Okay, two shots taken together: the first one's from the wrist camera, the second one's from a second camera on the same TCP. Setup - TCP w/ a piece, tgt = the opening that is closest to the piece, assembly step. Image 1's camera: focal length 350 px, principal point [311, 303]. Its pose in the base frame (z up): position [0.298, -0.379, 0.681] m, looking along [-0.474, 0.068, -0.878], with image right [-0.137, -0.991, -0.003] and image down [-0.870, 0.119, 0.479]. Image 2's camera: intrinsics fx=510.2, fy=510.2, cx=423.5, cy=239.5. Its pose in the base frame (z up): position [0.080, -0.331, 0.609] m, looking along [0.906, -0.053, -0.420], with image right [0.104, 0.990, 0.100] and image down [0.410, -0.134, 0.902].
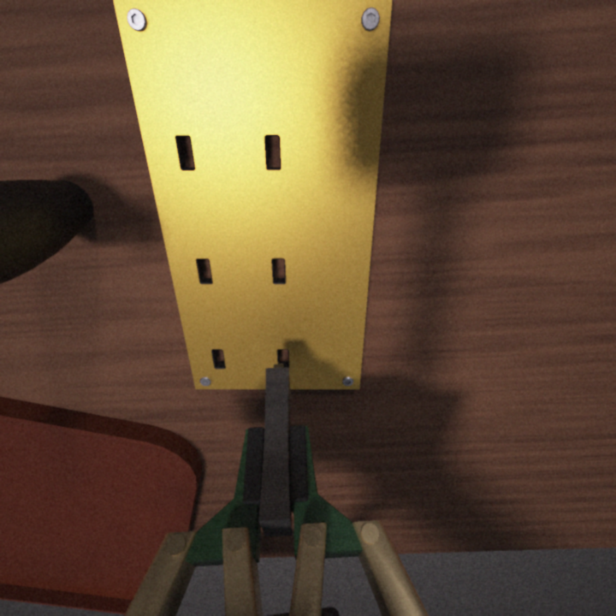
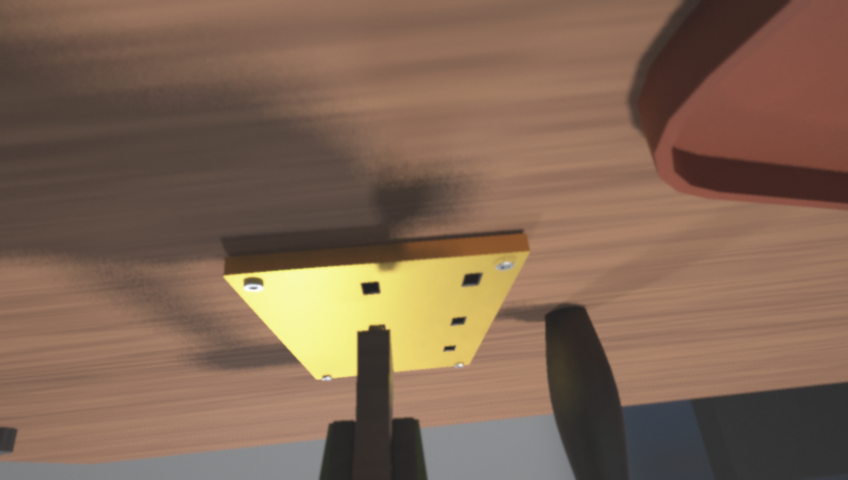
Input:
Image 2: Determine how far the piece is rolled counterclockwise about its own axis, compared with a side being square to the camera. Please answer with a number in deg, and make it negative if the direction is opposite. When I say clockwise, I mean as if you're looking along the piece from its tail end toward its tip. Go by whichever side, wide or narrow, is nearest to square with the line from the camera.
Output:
4
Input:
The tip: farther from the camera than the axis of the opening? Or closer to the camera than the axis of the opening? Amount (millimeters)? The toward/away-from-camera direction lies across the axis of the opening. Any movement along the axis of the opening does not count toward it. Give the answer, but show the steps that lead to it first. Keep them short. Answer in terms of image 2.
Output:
Image 2: tip at [376, 333], opening at [370, 288]
Image 1: tip at [279, 369], opening at [283, 359]
Let g be the gap along the axis, d the offset away from image 2's camera, and s the offset to the right in image 2
s ≈ 0.8 mm
In image 2 it looks 11.9 mm out along the axis: 0.94 g + 0.34 d = 11.9
In image 1 it looks 4.2 mm out along the axis: 0.61 g - 0.79 d + 0.07 s = 4.2
Solving: g = 11.4 mm, d = 3.5 mm
Answer: Farther, 3.5 mm
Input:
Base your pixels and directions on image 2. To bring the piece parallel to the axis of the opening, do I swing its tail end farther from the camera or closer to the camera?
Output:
Farther
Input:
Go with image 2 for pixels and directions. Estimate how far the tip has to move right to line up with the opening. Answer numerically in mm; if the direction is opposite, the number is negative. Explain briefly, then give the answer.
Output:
Tip at [376, 333], opening at [370, 288]
Gap along the axis ≈ 11.4 mm
Pushed straight in, it lands at [374, 292]
Its miss has a component of 3.0 px right
Scale that way ≈ 3.7 px/mm
Offset = 3.0 / 3.7 = 0.8 mm
Answer: -0.8
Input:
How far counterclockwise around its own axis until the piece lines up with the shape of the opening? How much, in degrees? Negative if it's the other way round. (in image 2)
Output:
0
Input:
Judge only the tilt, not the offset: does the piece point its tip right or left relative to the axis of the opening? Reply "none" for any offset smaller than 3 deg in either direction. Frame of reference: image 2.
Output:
Right
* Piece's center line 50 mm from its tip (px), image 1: [277, 516]
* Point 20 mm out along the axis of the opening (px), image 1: [279, 392]
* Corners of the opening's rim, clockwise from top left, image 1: [277, 350], [287, 350], [288, 368], [278, 368]
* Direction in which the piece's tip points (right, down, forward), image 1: [-0.05, -0.73, 0.68]
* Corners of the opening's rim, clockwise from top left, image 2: [361, 282], [377, 281], [379, 293], [364, 294]
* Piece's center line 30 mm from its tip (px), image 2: [375, 446]
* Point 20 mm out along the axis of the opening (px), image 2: [375, 363]
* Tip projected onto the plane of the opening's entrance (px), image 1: [281, 352]
